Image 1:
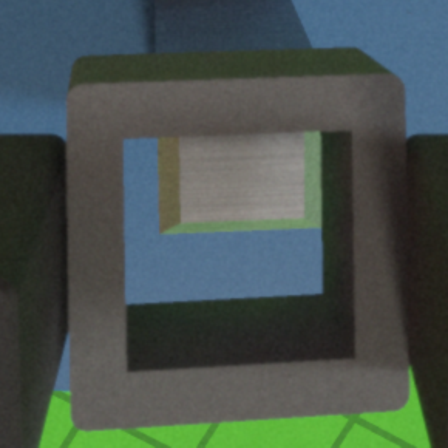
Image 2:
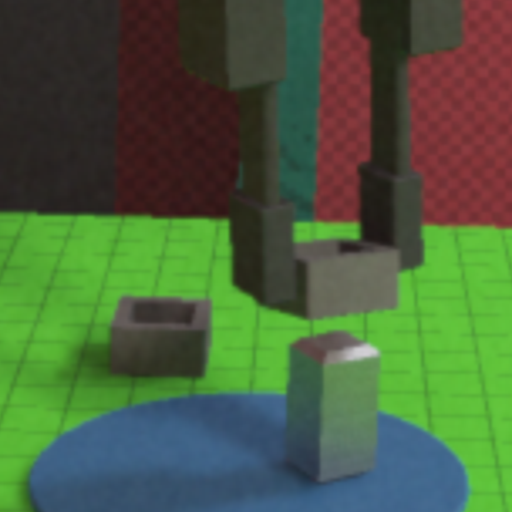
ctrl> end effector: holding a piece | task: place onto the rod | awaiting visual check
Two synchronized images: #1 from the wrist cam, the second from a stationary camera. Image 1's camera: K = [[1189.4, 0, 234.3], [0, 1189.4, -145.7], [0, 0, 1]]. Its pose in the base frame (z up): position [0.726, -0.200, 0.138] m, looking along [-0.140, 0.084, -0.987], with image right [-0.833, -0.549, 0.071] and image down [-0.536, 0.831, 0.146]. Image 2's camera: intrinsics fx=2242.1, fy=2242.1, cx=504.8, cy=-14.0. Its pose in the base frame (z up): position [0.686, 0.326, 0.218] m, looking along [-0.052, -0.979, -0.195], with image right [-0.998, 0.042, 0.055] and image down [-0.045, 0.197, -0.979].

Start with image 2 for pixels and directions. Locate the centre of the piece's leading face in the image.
(326, 306)
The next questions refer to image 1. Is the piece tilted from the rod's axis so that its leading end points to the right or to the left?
left
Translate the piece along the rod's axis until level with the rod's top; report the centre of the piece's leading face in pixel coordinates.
(216, 158)
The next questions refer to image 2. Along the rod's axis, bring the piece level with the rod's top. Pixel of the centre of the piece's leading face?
(325, 342)
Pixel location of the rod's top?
(334, 340)
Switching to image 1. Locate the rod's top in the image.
(242, 161)
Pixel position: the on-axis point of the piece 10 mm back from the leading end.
(235, 235)
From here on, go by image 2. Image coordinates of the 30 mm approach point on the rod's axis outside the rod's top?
(340, 216)
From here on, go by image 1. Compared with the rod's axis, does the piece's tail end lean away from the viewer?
no
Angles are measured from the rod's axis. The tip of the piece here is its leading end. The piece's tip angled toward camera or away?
away
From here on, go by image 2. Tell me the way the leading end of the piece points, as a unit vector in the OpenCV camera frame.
[0.00, 1.00, 0.05]
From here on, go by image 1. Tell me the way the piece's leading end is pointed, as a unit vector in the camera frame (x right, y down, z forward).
[-0.11, 0.01, 0.99]
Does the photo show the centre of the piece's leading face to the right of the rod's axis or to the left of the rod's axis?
left
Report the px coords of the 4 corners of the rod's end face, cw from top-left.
(178, 103), (304, 99), (304, 218), (180, 223)
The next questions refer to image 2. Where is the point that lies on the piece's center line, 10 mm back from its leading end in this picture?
(326, 263)
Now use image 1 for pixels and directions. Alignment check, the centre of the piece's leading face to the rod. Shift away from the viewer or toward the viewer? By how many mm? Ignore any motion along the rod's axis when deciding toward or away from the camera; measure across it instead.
1 mm away
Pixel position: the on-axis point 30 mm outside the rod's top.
(277, 341)
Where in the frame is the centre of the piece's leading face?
(222, 198)
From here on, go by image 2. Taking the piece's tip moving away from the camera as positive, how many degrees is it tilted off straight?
-9°
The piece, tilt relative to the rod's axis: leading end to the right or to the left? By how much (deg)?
3° right
